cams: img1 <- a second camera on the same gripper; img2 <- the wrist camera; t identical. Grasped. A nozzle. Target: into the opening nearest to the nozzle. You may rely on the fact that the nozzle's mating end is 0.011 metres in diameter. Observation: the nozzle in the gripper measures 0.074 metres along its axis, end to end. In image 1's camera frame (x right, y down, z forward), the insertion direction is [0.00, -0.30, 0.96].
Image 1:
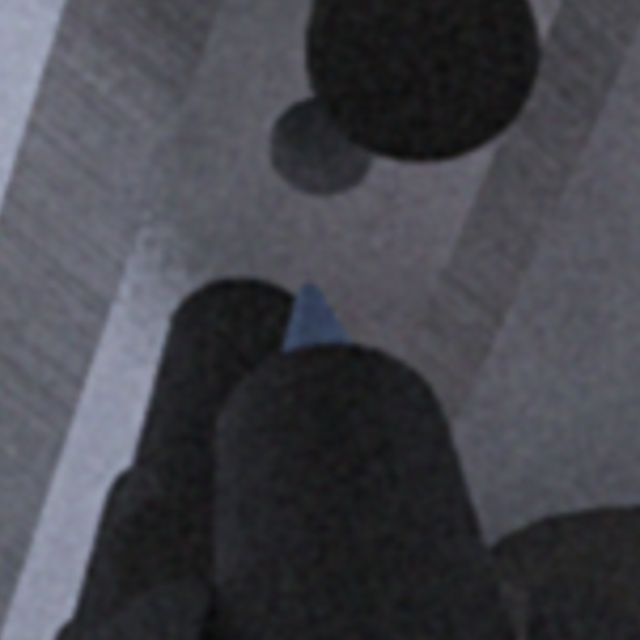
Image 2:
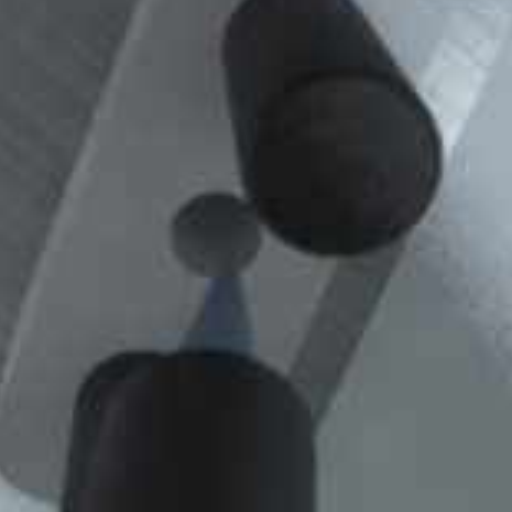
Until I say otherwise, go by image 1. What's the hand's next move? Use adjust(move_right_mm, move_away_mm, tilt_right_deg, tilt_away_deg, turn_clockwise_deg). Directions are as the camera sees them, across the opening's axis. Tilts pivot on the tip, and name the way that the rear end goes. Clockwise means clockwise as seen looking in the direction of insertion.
adjust(-0.1, -5.9, -5, 5, 0)
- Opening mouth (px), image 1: (322, 147)
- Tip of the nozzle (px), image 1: (309, 293)
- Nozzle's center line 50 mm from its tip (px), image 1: (353, 585)
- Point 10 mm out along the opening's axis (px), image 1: (318, 182)
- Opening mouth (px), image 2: (216, 235)
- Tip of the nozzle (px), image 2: (228, 268)
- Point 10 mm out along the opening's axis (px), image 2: (218, 267)
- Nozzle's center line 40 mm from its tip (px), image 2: (200, 506)
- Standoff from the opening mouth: 23.8 mm
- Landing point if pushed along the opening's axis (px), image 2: (220, 192)
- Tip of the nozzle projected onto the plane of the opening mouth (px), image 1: (318, 196)
